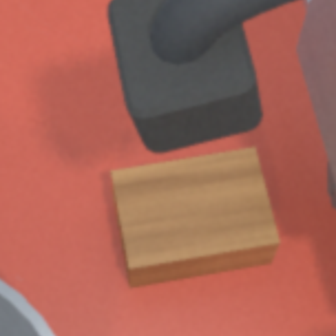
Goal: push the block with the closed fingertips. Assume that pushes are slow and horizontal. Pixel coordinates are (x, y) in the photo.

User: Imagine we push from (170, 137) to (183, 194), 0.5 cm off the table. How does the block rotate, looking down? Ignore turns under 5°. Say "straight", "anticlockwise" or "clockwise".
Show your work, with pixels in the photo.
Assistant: In the photo, it goes mostly down.
The center of mass is at (192, 217). Projected to the push's height, it's at (191, 223).
The push's line passes through the center of mass.
Pushing down, through the center of mass, slides it with almost no turn.
Answer: straight
